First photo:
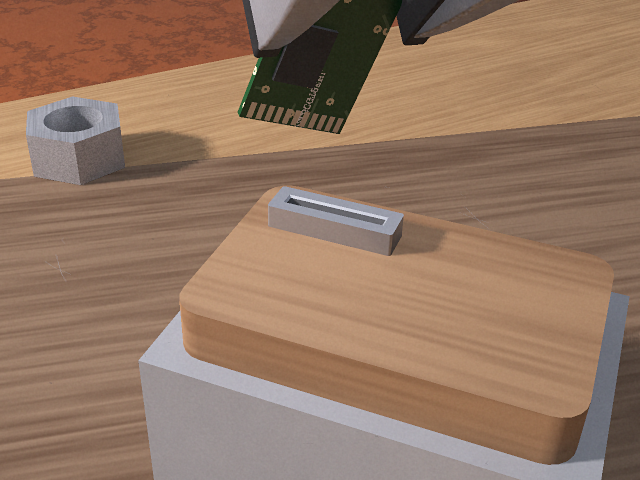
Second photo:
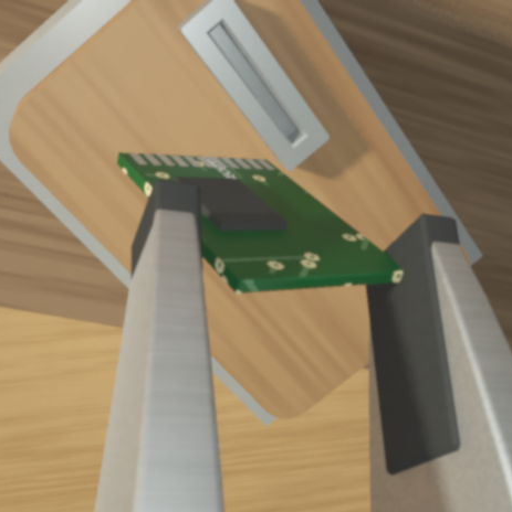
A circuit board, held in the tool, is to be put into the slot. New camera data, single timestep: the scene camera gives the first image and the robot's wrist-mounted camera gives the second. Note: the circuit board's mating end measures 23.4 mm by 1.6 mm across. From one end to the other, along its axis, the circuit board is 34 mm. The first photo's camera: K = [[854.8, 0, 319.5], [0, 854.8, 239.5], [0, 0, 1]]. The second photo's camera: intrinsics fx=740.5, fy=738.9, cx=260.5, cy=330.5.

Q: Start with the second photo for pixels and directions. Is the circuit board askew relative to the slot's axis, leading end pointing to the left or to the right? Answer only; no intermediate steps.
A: Left
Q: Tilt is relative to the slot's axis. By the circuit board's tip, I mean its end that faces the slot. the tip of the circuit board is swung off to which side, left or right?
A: left
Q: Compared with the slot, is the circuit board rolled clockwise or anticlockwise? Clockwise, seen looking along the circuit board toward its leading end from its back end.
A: Anticlockwise
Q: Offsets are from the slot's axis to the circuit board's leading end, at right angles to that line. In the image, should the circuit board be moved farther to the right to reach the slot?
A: Yes
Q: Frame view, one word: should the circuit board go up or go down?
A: up
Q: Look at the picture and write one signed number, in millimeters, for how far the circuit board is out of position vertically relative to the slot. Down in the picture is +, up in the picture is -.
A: +6 mm
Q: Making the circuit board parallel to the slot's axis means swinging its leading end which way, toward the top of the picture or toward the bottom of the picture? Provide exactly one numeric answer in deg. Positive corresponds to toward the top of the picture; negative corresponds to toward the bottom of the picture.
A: -11
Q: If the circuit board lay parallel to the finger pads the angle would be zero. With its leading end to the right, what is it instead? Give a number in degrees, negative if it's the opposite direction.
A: -17
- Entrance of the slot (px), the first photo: x=335, y=209
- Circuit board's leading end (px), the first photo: x=289, y=124
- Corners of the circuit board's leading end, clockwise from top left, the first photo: x=237, y=112, x=337, y=130, x=339, y=134, x=239, y=117
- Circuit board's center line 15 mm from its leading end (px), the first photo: x=316, y=62
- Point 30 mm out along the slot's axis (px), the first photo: x=340, y=95
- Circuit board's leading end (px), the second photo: x=195, y=160
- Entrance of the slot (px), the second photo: x=259, y=86
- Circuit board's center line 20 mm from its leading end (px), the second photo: x=266, y=225
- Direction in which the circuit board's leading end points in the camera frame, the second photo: [-0.50, -0.55, 0.67]
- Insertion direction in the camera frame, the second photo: [-0.22, -0.43, 0.87]
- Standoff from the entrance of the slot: 29 mm
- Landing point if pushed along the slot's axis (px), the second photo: x=170, y=122
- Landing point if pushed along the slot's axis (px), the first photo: x=289, y=239
